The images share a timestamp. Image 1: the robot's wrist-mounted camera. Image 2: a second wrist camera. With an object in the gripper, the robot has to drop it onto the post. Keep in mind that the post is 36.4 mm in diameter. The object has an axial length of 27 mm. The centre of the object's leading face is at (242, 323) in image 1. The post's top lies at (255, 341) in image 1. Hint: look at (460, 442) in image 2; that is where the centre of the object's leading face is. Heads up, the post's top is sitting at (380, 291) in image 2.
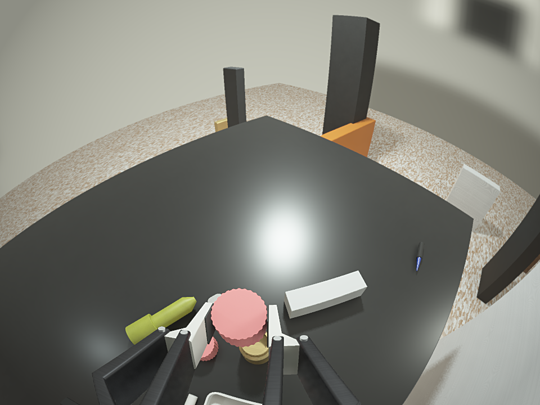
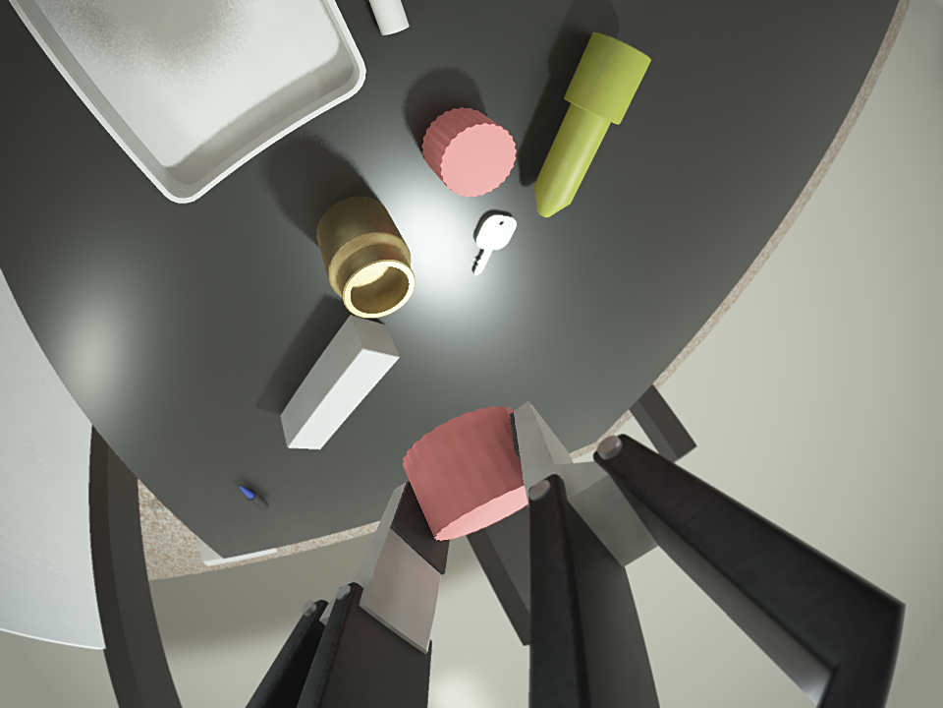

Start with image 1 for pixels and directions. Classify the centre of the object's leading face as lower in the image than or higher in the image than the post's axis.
lower

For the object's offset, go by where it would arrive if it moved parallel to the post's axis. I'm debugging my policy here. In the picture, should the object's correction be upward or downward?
Upward

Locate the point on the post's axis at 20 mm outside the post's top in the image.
(254, 337)

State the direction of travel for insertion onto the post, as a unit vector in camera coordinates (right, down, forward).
[0.00, 0.75, 0.66]

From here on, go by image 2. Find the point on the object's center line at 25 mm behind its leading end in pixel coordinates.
(493, 507)

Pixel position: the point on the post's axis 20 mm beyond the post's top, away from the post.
(392, 319)

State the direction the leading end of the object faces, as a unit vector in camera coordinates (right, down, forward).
[-0.43, -0.74, 0.52]

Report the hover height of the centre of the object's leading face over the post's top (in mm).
87.9 mm

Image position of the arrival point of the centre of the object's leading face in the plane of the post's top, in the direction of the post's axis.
(382, 278)

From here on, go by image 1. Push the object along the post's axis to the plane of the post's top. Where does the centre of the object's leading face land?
(250, 345)

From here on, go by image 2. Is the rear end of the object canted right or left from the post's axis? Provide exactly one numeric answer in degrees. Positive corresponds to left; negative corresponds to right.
0.0

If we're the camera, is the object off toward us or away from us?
toward us
